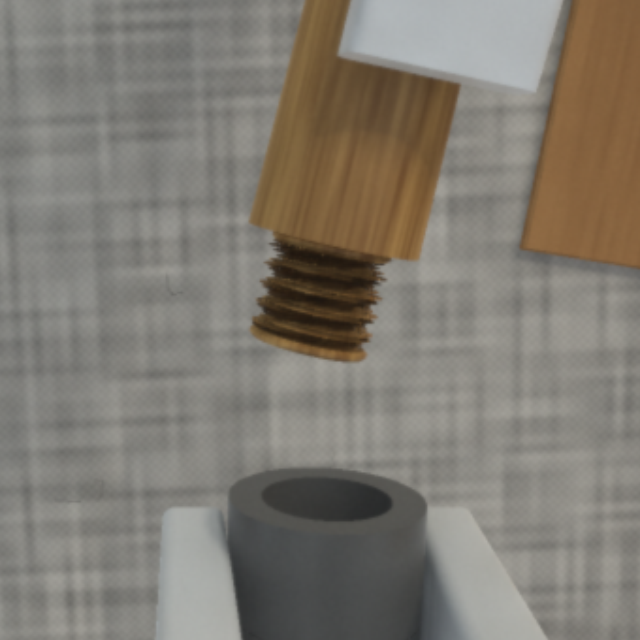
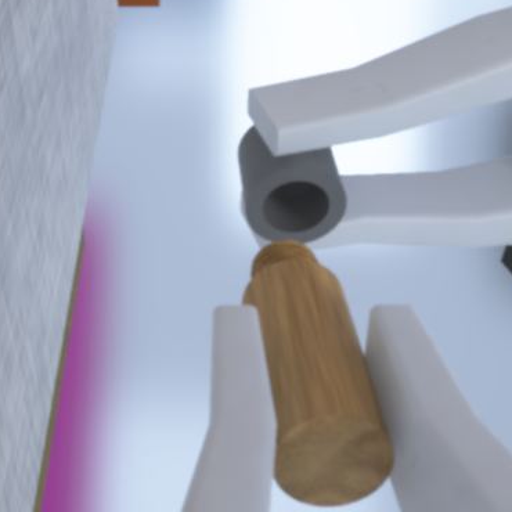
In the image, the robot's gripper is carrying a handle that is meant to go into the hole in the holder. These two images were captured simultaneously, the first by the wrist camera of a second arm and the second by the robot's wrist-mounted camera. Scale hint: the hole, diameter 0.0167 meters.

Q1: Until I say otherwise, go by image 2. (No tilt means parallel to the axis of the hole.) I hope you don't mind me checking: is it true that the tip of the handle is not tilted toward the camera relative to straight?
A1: Yes
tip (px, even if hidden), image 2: (284, 267)
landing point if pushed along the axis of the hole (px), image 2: (274, 214)
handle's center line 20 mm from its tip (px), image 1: (343, 195)
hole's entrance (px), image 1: (326, 498)
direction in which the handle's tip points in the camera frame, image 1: [-0.21, 0.96, 0.17]
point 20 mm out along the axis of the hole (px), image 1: (332, 346)
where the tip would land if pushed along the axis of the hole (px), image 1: (301, 484)
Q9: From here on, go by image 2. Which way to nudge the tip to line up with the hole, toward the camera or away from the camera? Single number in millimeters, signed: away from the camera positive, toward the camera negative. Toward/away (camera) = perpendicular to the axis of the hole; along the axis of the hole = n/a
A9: -1
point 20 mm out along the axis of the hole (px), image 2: (308, 263)
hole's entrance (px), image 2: (295, 207)
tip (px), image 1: (306, 346)
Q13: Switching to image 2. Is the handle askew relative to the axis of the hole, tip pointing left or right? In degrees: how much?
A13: left, 2 degrees
